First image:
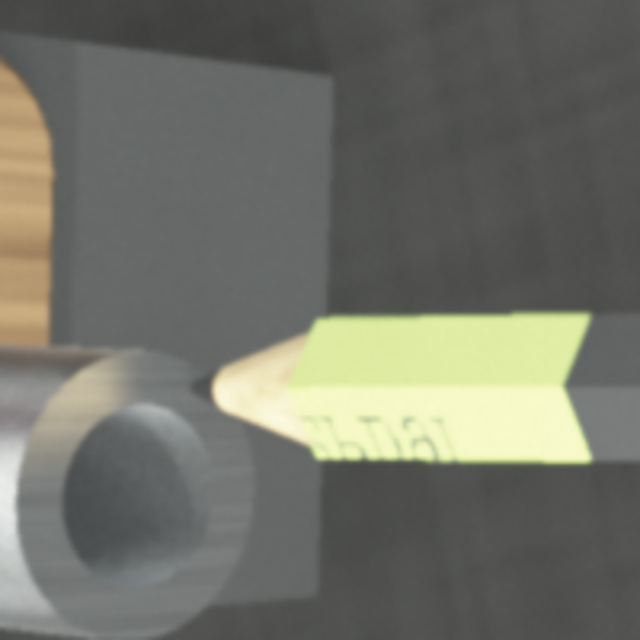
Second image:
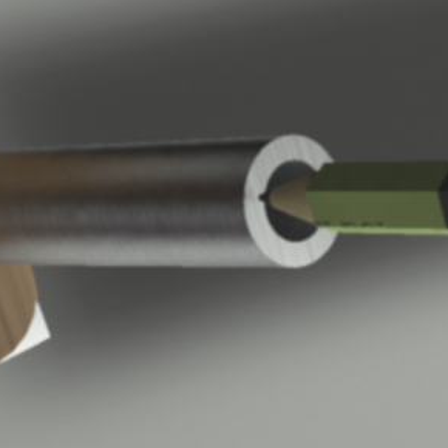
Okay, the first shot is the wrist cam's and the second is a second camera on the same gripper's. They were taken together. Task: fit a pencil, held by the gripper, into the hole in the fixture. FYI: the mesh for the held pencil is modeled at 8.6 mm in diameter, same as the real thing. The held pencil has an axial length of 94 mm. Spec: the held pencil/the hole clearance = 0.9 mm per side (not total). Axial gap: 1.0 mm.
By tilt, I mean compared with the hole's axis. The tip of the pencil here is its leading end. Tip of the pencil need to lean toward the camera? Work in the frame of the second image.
Yes
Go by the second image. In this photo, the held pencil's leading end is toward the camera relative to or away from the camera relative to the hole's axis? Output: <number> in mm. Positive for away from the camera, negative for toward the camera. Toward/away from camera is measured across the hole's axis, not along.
-6.7
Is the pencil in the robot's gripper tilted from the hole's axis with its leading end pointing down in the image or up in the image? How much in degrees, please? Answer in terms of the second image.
Up, 1 degree
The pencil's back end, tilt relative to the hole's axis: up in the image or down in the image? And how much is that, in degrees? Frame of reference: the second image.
Down, 1 degree
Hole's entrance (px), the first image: (140, 496)
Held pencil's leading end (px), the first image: (195, 388)
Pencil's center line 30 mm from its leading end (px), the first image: (605, 387)
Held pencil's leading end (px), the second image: (260, 197)
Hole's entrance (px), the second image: (296, 201)
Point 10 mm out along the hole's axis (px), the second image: (358, 199)
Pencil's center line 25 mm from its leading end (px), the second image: (421, 197)
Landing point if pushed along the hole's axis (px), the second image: (254, 197)
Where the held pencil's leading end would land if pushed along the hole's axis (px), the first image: (182, 387)
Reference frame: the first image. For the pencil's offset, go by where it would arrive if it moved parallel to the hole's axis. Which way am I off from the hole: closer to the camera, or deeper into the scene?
Deeper into the scene.
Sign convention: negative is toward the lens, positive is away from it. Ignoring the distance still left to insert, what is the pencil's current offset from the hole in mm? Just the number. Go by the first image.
2.3
